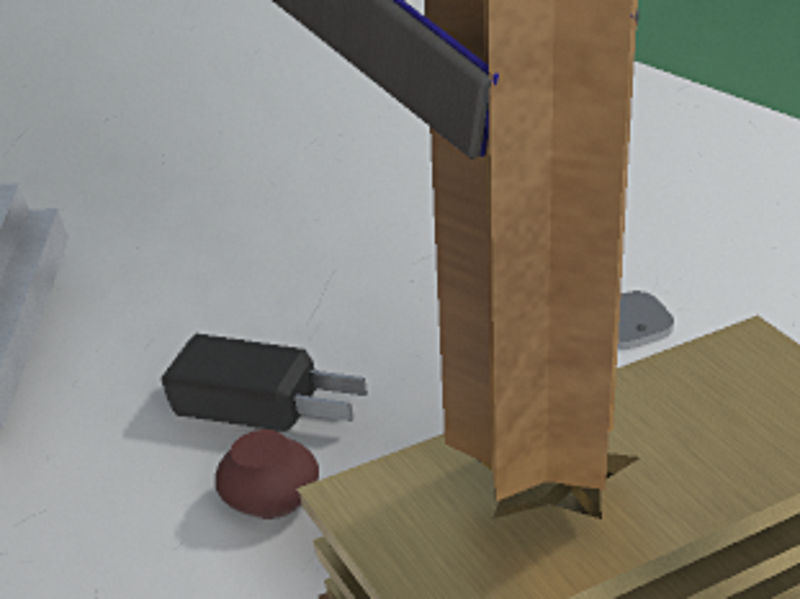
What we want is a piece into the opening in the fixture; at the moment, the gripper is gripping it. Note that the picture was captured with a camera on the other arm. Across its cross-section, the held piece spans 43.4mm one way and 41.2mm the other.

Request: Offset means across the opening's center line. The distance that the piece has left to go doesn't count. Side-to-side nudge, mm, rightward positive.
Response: 4 mm

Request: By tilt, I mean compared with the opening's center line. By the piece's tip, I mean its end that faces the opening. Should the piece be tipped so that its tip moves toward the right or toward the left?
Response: Its tip should move toward the right.

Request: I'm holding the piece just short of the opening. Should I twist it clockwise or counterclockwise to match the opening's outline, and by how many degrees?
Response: Clockwise, 18 degrees.

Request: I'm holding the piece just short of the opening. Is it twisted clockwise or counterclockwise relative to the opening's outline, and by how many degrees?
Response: Counterclockwise, 18 degrees.

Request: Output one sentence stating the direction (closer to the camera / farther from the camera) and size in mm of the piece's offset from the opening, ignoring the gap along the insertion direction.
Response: The piece is 5 mm closer to the camera.

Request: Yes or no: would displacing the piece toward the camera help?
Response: No
